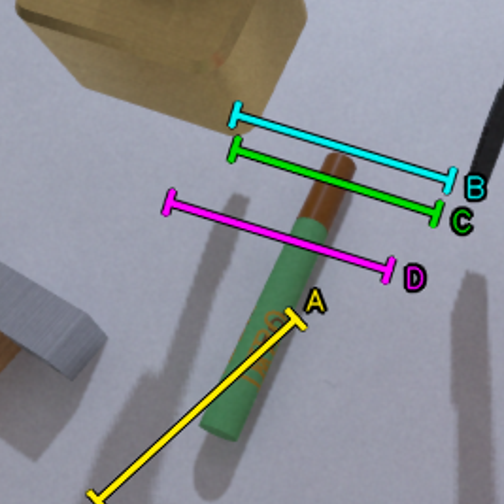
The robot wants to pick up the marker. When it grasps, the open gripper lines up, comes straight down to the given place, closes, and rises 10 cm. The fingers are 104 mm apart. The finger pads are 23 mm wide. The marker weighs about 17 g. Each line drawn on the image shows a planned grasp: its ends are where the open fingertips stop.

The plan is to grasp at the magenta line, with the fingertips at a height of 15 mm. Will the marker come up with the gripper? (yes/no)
no
